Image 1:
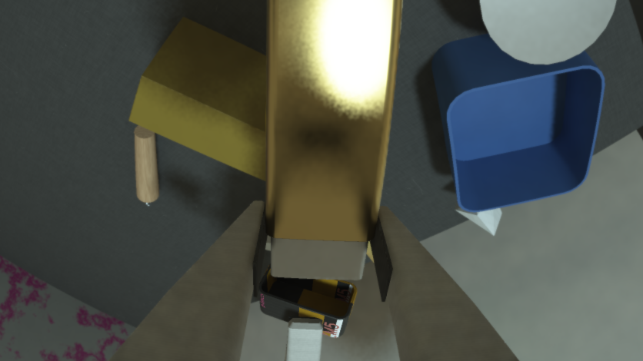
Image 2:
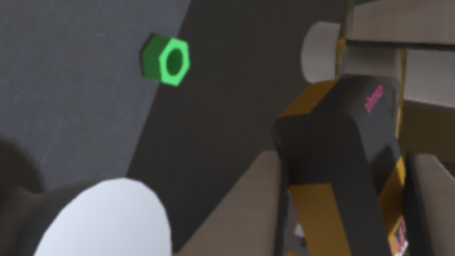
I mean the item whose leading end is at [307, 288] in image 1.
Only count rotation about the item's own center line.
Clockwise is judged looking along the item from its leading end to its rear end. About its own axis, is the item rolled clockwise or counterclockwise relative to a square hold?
clockwise
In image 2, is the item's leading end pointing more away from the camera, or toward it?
away
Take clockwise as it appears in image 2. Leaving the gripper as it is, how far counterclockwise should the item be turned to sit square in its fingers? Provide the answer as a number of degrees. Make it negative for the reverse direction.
-18
